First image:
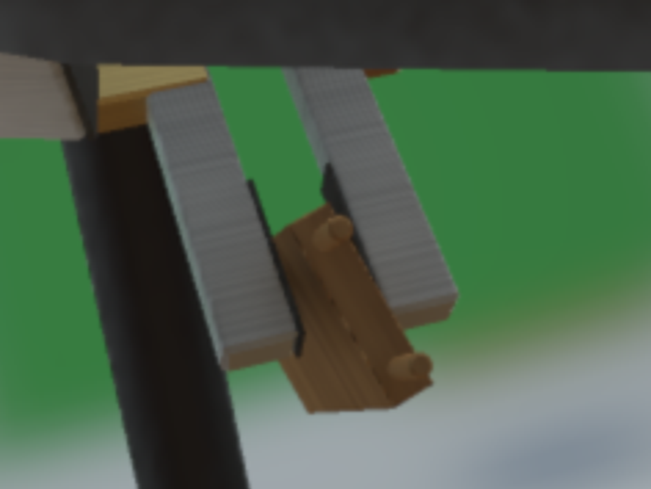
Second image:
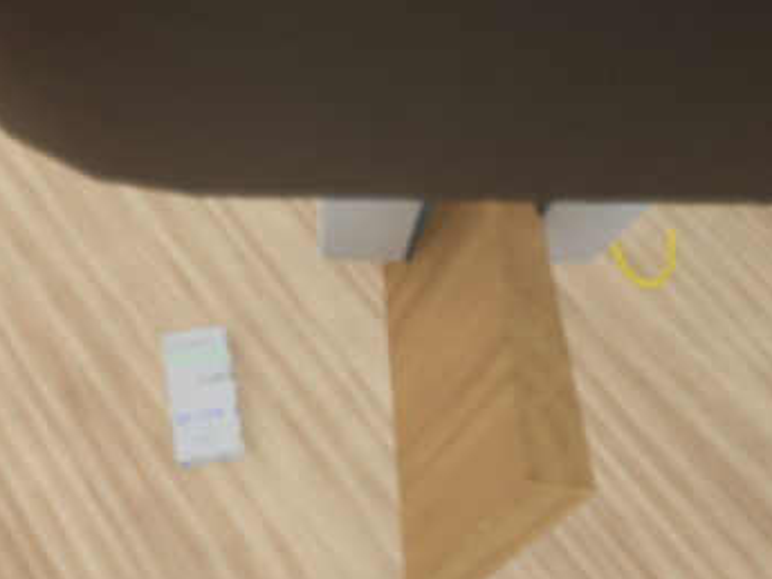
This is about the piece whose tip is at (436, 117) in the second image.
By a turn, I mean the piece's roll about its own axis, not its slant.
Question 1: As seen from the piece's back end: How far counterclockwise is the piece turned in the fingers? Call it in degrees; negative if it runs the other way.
-17
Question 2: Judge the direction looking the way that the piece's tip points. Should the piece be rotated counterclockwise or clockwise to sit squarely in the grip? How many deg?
Counterclockwise, 17 degrees
